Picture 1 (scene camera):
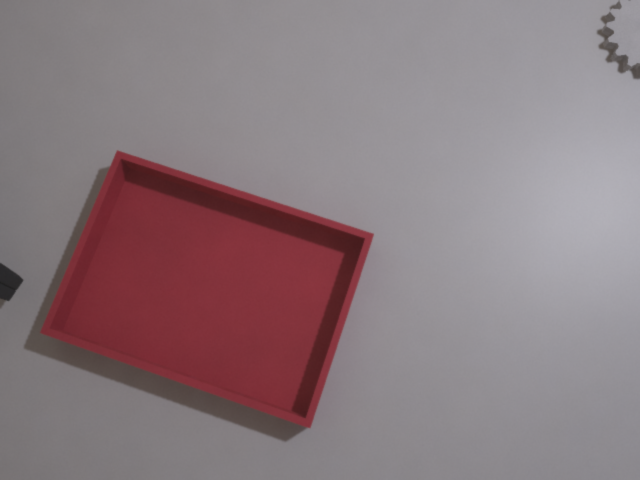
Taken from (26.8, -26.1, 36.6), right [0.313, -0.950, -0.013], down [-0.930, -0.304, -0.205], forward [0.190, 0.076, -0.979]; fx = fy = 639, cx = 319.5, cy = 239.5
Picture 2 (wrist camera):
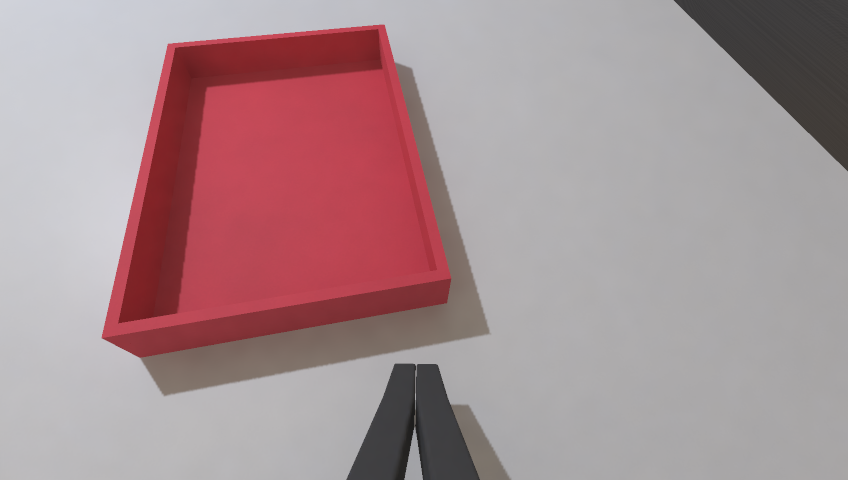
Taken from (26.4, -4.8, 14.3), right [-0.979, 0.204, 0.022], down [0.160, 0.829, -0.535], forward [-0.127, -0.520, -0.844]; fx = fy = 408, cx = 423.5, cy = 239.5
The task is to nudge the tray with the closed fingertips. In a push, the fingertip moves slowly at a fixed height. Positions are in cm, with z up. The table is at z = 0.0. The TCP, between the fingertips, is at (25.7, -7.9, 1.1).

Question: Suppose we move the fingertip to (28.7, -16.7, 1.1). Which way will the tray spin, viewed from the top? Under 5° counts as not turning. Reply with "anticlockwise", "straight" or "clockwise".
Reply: straight

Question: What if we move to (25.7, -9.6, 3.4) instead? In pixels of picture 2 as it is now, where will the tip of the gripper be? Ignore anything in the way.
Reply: (404, 300)
